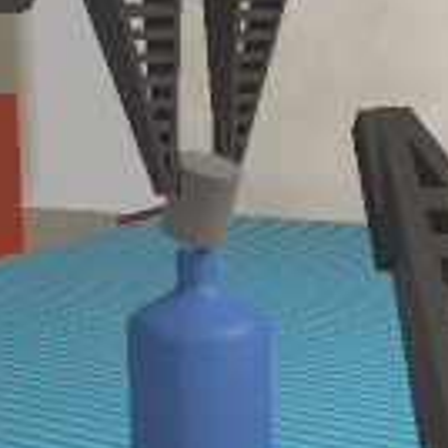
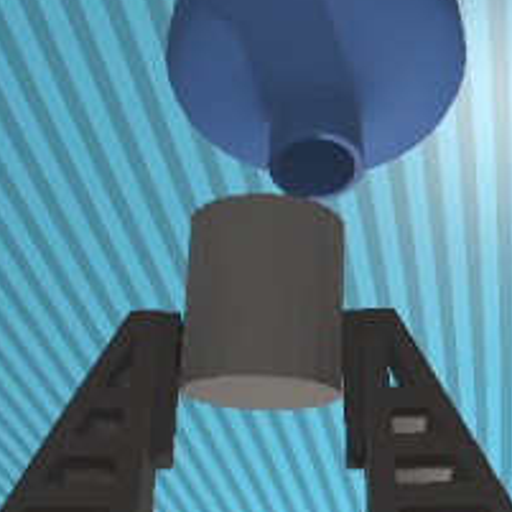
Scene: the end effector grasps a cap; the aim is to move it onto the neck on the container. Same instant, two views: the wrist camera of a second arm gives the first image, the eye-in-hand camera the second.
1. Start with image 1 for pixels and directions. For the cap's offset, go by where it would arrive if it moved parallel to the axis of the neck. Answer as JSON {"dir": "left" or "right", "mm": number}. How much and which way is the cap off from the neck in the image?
{"dir": "left", "mm": 1.1}
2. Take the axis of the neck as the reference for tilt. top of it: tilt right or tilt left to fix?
left
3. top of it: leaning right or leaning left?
right
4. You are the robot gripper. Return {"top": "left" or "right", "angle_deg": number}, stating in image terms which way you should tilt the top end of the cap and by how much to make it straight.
{"top": "left", "angle_deg": 15}
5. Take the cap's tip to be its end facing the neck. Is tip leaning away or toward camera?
away
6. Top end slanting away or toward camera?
toward
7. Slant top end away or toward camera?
away
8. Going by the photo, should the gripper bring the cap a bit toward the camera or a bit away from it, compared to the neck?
A bit away from the camera, 7.3 mm.
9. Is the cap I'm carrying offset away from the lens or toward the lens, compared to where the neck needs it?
It's offset toward the lens.
